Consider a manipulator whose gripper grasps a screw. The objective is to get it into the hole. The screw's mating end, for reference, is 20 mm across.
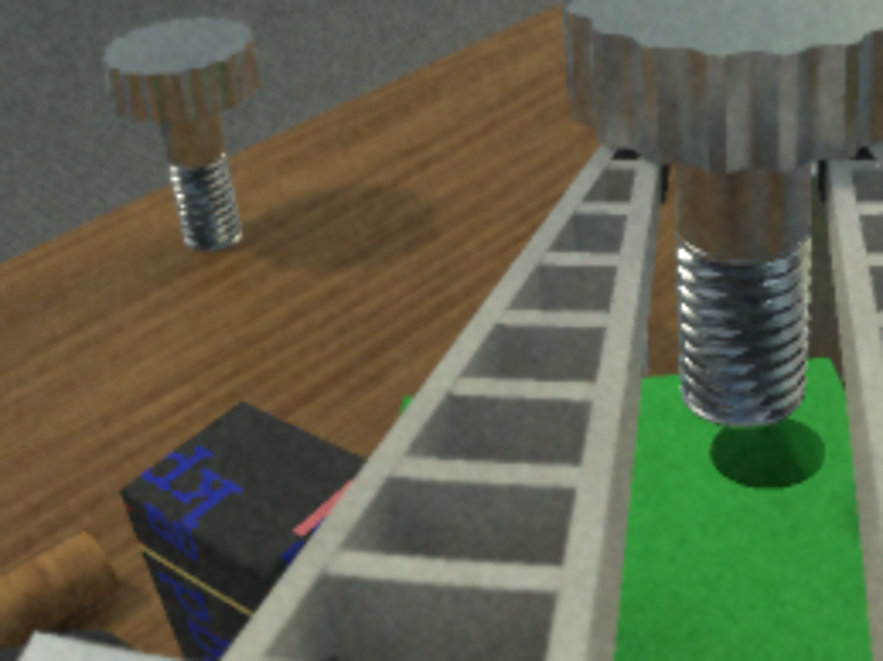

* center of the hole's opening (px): [767, 451]
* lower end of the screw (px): [743, 392]
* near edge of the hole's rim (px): [768, 489]
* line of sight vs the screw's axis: 52 degrees
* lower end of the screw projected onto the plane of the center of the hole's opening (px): [743, 504]
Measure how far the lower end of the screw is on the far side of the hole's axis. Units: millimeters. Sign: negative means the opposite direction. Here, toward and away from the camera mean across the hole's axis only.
-14.1
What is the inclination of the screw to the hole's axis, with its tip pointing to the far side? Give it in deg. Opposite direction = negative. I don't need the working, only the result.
0
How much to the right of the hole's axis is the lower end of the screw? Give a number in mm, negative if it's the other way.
-4.1
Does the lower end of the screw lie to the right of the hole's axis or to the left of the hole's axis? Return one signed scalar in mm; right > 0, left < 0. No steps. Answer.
-4.1
